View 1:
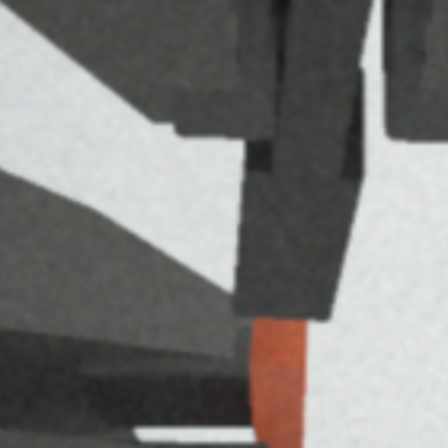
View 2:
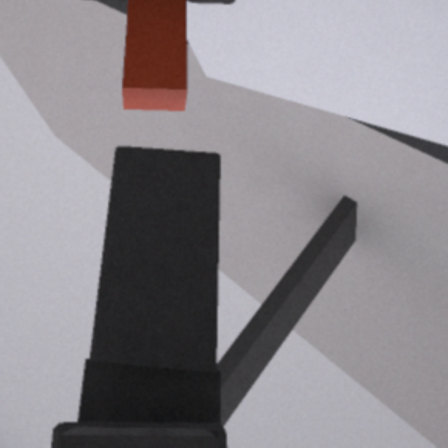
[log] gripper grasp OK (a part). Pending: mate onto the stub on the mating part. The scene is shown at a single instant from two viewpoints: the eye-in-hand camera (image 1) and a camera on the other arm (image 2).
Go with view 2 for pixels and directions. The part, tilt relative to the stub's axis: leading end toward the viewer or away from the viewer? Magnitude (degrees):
Toward, 5°
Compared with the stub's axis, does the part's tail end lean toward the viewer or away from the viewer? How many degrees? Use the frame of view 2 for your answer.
Away, 5°
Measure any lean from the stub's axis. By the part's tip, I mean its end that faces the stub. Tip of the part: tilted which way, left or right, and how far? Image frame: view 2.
3° to the right
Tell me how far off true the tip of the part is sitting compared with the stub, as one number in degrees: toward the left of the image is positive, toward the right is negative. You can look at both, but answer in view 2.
-3°
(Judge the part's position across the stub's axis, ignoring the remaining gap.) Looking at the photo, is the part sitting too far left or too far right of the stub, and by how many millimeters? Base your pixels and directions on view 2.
Too far right, 2.1 mm
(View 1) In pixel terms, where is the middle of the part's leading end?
(283, 267)
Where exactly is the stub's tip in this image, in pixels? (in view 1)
(280, 331)
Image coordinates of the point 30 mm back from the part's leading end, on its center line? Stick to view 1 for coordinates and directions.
(313, 71)
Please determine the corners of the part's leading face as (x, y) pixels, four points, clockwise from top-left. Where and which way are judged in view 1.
(238, 212), (333, 220), (331, 325), (230, 317)
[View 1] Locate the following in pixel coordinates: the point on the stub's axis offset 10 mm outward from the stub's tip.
(280, 280)
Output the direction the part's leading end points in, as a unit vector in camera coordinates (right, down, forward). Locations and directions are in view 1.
[-0.14, 0.51, 0.85]
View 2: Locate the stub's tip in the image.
(154, 100)
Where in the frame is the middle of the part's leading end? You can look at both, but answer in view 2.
(167, 161)
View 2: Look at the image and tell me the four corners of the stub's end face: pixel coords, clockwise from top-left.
(121, 87), (187, 89), (184, 111), (123, 109)
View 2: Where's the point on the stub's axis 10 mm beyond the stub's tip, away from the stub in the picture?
(152, 162)
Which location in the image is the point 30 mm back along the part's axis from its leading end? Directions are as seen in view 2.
(149, 421)
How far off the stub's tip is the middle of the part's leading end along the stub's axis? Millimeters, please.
9.6 mm
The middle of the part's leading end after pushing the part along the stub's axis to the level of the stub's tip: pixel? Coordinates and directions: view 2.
(168, 101)
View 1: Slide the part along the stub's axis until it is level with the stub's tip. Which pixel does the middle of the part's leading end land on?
(283, 316)
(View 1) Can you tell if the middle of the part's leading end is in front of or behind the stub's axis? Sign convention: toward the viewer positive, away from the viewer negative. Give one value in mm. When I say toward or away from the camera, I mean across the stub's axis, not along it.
-2.0
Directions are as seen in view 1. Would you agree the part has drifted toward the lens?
No
